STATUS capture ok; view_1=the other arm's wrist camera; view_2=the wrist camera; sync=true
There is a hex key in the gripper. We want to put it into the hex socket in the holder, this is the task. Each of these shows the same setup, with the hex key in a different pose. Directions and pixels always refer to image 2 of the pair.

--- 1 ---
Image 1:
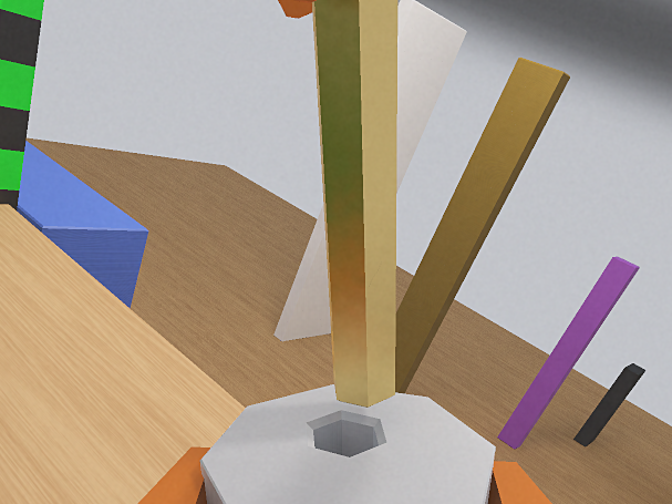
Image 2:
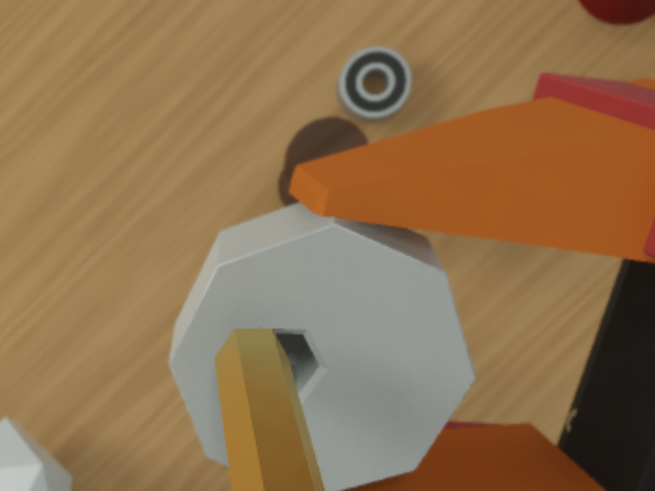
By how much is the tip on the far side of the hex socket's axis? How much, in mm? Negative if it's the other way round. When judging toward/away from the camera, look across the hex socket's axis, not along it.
-3.6
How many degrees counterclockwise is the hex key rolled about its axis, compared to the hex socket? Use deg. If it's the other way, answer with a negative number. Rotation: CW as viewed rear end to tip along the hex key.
0
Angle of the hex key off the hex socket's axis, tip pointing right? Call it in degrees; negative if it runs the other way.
-5
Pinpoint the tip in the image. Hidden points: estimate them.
[250, 355]
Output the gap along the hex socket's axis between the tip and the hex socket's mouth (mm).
4.2

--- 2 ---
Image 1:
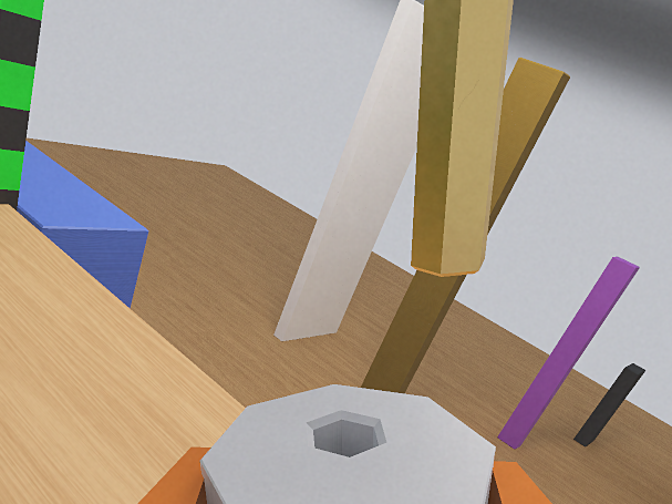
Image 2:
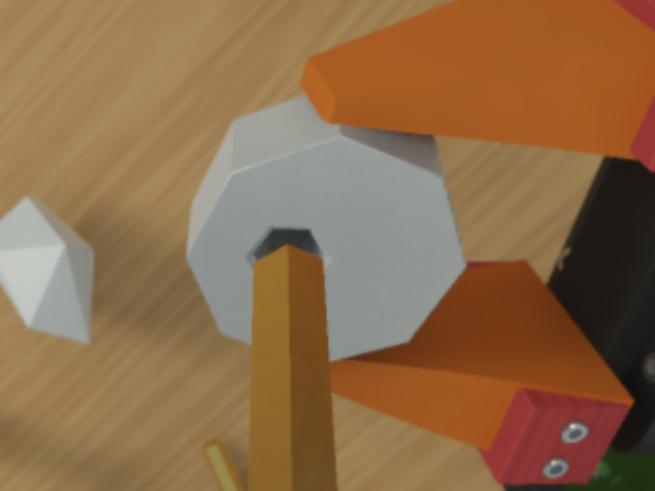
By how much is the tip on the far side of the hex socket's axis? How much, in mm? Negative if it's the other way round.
-13.2
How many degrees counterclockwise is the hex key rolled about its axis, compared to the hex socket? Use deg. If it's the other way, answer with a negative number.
-24
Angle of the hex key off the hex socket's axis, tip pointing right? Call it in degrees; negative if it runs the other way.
0
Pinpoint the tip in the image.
[288, 274]
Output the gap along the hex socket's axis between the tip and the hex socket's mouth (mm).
23.3

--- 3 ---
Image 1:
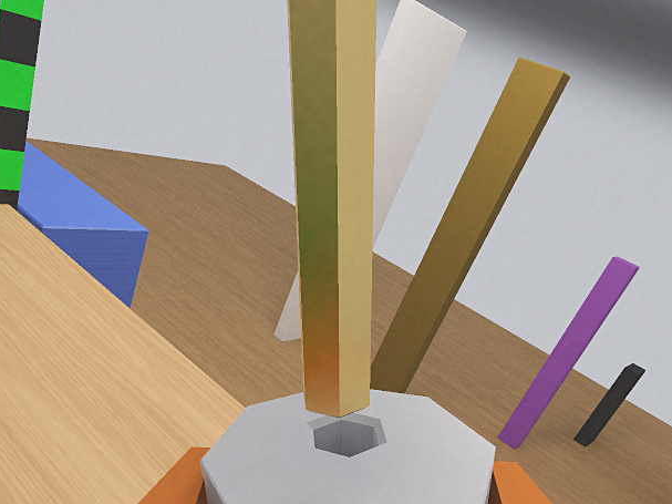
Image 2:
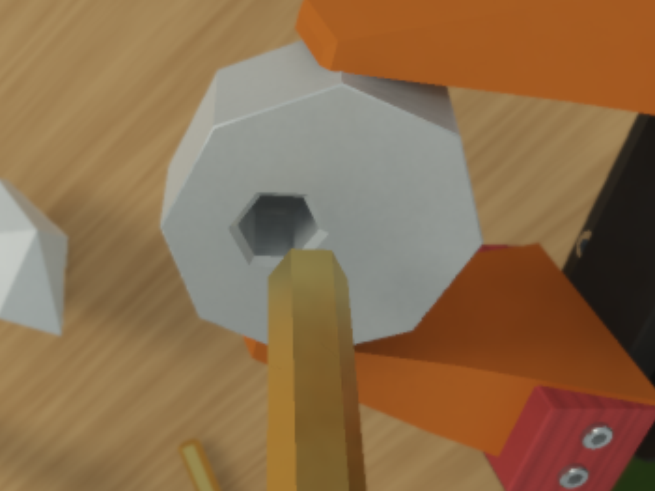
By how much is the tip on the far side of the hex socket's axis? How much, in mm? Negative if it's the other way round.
2.1
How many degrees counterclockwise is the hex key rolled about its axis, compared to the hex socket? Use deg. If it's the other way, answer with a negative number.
1
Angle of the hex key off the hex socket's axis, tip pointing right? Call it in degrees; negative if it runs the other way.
0
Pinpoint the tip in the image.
[307, 275]
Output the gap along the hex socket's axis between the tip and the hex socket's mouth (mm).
7.2

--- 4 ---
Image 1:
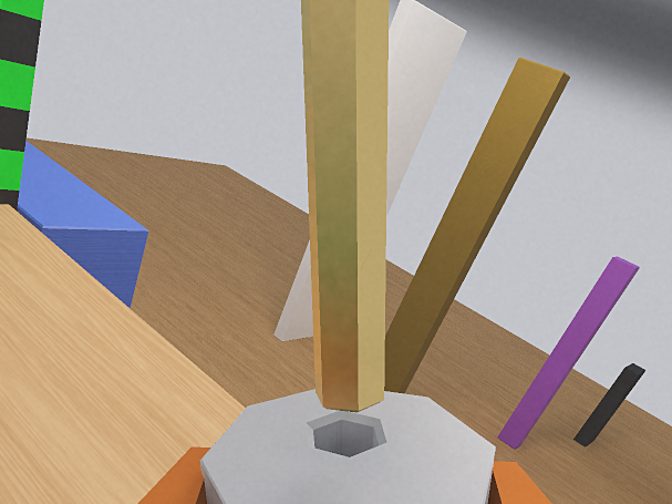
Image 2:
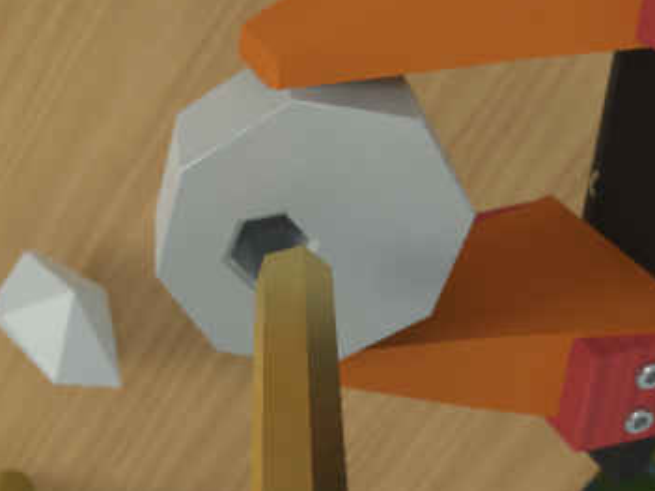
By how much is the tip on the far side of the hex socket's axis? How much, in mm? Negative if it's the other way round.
-0.3
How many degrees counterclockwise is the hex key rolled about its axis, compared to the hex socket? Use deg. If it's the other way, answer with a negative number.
8
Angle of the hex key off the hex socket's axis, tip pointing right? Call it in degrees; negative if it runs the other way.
5
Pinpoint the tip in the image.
[292, 274]
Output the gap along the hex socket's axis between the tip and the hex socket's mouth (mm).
6.6

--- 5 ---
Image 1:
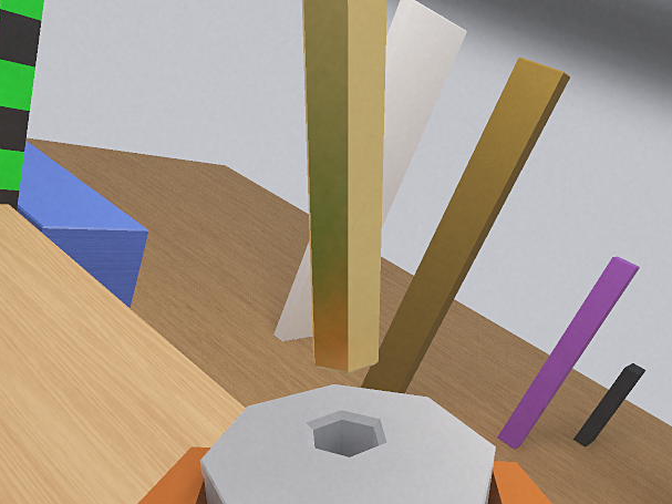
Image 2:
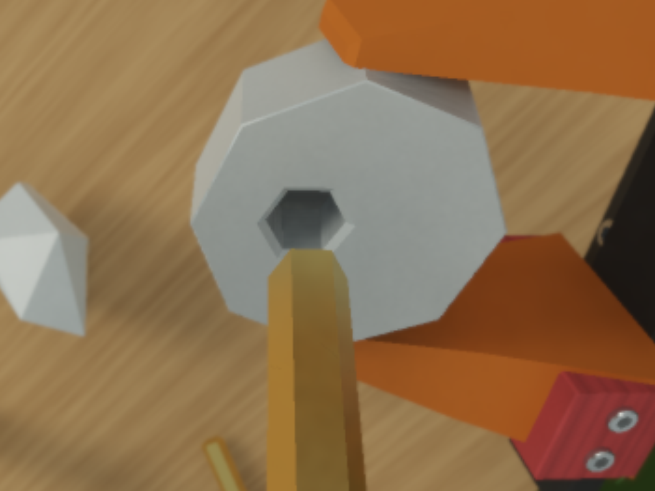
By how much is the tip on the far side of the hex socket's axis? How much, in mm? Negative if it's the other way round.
0.0
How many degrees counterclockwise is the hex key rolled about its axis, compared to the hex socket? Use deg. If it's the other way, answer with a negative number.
0
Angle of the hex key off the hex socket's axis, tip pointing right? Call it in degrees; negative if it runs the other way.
0
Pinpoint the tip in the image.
[307, 275]
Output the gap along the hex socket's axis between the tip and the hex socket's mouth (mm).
11.6
